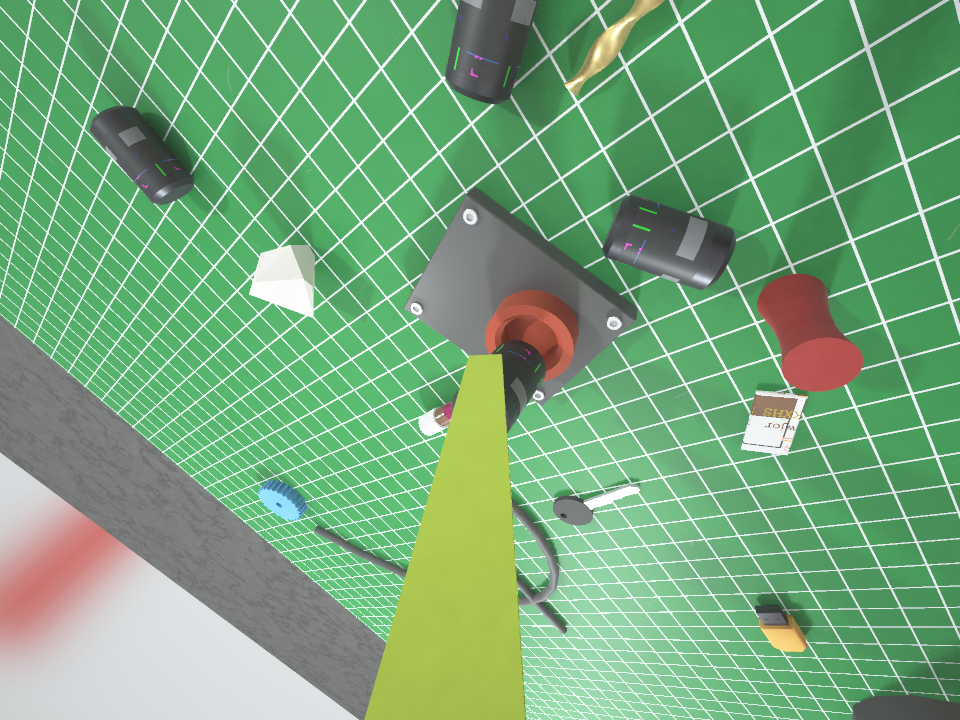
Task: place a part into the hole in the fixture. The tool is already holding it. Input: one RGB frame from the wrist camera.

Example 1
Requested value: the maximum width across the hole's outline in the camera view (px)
59

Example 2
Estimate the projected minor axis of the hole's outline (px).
47

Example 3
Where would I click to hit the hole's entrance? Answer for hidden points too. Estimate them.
(527, 345)

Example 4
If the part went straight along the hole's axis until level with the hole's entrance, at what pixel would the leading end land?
(526, 350)

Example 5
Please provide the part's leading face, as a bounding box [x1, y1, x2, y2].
[501, 342, 542, 381]

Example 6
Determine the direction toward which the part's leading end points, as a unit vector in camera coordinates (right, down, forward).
[0.46, -0.48, 0.75]

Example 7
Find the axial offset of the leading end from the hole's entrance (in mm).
7.8

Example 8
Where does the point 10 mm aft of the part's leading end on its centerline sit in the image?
(510, 375)

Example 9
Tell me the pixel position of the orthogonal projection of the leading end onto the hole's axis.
(522, 356)

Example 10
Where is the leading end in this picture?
(521, 362)

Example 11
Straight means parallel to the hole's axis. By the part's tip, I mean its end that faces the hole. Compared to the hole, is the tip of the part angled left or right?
Right.

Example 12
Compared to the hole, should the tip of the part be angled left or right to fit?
Left.

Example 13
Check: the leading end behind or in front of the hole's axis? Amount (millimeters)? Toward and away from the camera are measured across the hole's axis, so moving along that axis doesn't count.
2.6 mm behind
